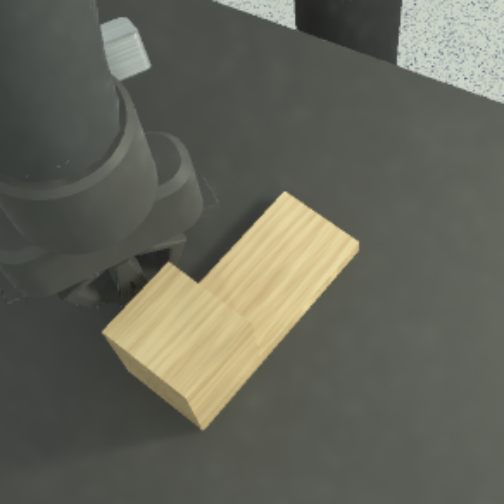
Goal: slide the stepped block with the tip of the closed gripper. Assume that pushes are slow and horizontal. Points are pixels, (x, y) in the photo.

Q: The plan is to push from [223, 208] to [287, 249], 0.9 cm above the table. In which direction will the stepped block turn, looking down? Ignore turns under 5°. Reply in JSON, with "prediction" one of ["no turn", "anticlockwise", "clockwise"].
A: {"prediction": "clockwise"}
